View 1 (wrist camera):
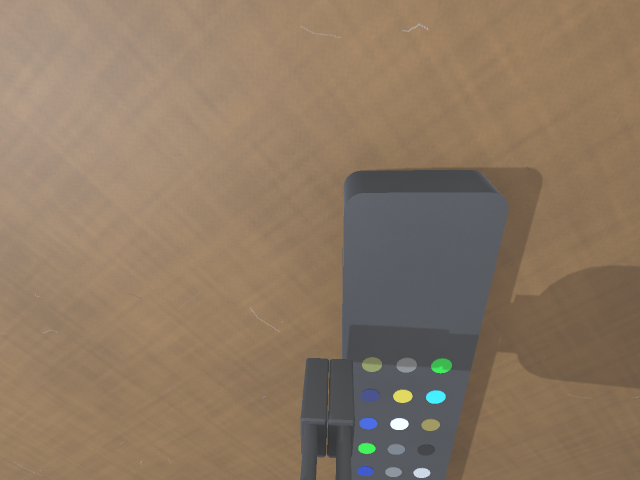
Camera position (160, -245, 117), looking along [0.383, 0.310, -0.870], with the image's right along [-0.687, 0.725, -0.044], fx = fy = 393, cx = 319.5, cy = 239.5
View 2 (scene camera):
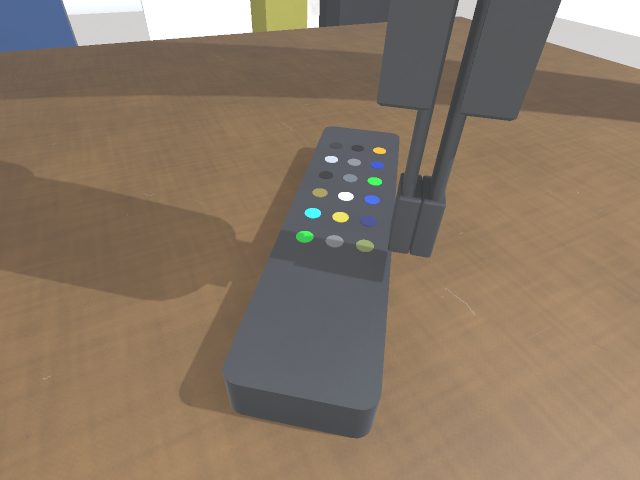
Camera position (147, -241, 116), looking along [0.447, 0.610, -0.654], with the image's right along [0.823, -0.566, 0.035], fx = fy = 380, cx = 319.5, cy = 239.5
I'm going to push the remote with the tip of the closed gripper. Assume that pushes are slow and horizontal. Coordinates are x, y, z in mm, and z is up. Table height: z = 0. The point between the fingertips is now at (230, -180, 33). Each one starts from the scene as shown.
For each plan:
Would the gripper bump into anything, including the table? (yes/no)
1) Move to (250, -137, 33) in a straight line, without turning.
no
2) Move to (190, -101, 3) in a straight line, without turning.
yes
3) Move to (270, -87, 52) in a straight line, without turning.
no
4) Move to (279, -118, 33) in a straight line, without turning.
no
